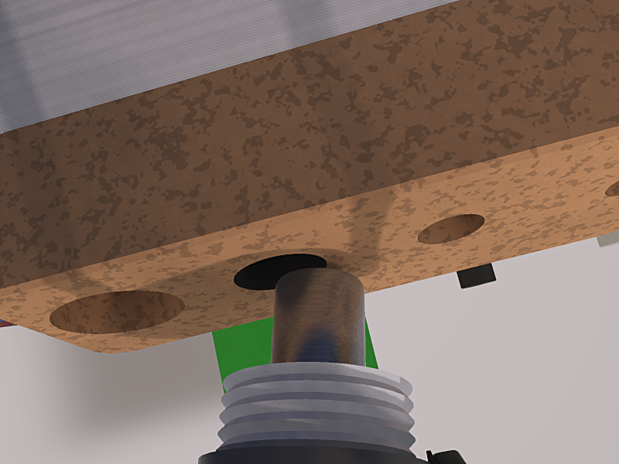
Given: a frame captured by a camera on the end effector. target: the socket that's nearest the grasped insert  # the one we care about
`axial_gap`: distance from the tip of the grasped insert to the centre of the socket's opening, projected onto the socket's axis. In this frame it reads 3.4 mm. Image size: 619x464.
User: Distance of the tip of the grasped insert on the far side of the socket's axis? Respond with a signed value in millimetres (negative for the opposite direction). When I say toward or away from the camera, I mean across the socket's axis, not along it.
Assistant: 4.3
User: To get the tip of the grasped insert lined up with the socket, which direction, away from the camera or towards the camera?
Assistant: Towards
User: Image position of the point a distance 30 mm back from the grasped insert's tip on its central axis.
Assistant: [316, 420]
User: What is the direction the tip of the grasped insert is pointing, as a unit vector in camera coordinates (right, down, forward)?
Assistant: [0.03, -0.87, 0.49]
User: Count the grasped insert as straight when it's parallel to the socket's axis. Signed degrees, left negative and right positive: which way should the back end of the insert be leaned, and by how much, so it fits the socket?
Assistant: +12.7°
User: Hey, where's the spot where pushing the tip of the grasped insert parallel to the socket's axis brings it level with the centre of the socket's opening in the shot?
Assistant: [317, 272]
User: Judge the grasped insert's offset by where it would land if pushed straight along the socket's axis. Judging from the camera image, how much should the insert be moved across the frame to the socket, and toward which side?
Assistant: 8.1 mm toward the left
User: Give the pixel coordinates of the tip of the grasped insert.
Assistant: [320, 286]
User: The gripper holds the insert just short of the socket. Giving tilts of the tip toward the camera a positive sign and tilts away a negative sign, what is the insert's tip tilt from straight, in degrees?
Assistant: -6.0°
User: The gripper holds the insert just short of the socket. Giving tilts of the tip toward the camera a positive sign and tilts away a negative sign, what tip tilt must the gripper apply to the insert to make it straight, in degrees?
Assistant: +6.0°
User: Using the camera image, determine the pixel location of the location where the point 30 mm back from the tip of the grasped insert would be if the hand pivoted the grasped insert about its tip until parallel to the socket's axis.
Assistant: [348, 420]
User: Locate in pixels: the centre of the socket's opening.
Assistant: [280, 273]
